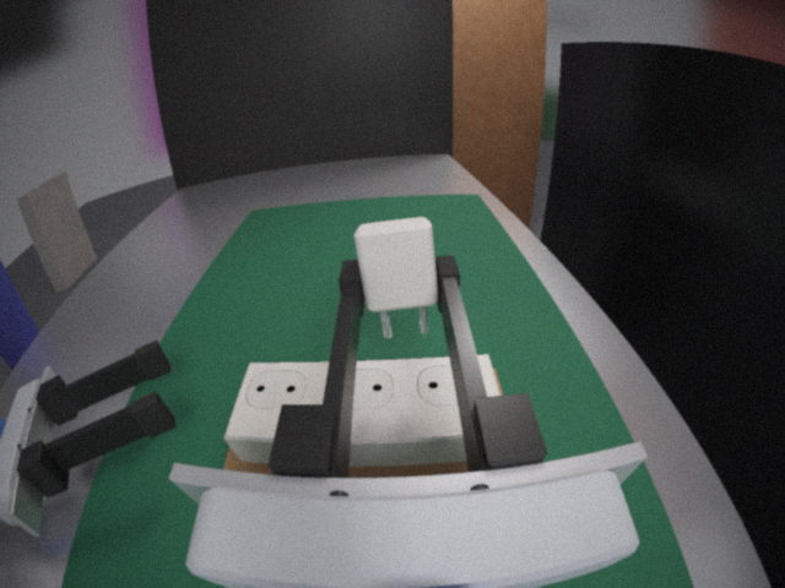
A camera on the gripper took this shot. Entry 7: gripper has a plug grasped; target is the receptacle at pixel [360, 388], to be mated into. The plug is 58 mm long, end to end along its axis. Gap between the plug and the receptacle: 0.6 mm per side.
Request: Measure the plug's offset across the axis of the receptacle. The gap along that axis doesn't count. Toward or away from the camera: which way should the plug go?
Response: Toward the camera
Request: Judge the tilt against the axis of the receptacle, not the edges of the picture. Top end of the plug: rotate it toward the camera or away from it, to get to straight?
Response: Toward
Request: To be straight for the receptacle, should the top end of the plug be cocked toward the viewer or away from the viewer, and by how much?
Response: Toward the viewer, 12.7°
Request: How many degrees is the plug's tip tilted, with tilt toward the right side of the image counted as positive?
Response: 3.5°
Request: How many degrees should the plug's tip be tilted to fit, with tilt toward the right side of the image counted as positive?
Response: -3.5°
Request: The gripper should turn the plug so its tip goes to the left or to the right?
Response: So the tip goes to the left.
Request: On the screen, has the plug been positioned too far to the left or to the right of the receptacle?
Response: It has been positioned too far to the right.
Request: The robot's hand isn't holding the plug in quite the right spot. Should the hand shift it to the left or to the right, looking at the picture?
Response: It should shift it to the left.
